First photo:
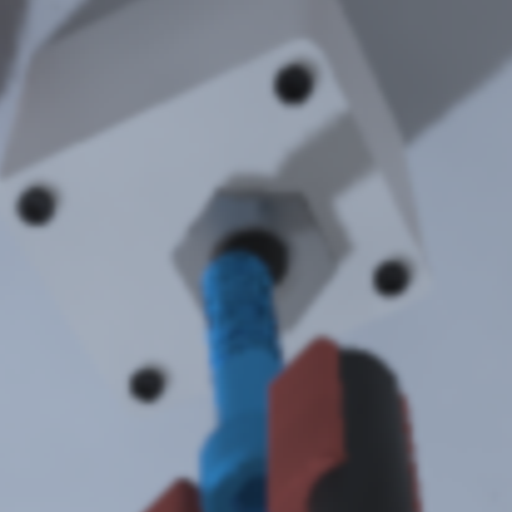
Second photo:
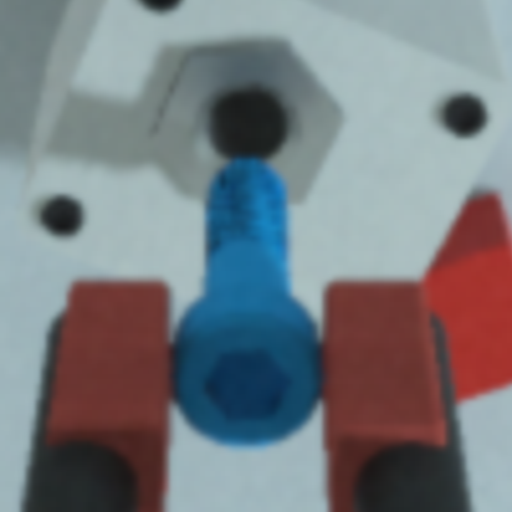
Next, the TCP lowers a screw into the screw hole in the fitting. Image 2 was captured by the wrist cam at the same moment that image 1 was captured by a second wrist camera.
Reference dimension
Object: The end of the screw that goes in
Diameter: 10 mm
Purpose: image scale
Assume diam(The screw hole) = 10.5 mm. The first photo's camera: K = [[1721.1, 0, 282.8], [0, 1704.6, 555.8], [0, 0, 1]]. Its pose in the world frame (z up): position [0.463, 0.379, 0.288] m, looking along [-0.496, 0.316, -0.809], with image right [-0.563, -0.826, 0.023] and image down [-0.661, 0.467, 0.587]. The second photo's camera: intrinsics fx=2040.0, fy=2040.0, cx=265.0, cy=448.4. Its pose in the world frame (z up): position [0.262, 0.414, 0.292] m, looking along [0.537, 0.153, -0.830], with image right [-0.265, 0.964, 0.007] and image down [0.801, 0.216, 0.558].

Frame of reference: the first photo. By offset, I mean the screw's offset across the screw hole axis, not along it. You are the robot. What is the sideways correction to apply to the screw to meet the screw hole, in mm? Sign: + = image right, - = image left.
+2.8 mm
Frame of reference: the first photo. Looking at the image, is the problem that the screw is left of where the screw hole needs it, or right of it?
It's left of it.
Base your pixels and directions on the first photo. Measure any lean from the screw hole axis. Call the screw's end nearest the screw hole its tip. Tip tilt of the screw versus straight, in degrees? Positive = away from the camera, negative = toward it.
-4°
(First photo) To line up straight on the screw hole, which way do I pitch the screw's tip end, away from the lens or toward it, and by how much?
Away from the lens, 4°
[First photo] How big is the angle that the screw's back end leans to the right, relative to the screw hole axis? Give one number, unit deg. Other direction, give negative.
4
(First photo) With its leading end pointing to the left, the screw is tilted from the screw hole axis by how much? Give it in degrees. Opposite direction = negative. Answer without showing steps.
4
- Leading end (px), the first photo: [235, 281]
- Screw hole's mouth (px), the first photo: [255, 266]
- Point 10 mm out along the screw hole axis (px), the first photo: [255, 297]
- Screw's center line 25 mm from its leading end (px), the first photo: [249, 378]
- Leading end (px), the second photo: [246, 195]
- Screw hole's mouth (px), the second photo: [247, 132]
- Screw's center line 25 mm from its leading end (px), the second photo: [247, 278]
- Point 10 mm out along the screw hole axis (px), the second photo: [247, 168]
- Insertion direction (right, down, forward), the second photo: [-0.01, -0.56, 0.83]
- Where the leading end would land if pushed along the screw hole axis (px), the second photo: [246, 160]
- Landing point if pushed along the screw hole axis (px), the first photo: [235, 251]
